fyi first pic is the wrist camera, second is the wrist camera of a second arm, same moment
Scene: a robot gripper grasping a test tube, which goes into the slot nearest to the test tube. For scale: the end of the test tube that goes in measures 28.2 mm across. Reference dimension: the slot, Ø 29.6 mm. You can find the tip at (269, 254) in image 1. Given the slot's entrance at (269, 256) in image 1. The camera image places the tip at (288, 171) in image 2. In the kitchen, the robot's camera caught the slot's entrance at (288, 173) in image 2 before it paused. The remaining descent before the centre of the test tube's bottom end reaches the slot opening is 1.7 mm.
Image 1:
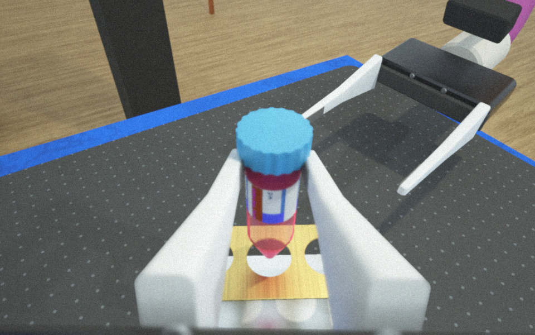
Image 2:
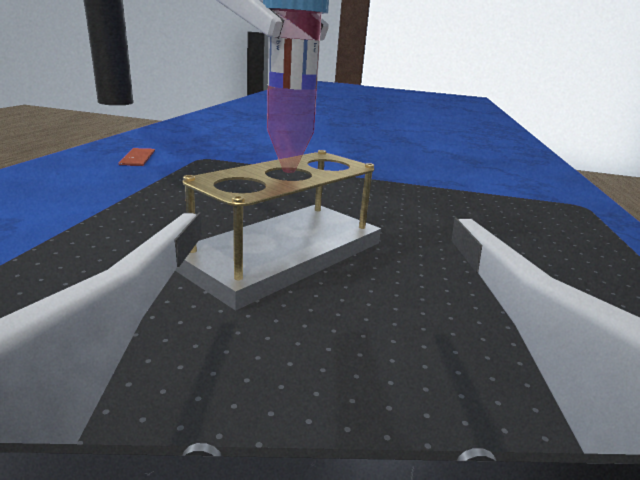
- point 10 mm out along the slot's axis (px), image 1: (269, 247)
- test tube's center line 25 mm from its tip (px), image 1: (270, 231)
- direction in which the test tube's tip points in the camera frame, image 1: [-0.02, 0.73, 0.68]
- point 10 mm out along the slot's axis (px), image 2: (289, 158)
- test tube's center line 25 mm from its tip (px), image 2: (290, 130)
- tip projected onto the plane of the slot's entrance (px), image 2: (288, 174)
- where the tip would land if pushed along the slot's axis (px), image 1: (269, 255)

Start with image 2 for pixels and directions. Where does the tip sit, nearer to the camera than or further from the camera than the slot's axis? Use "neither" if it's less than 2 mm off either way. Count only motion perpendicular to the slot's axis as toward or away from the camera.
neither
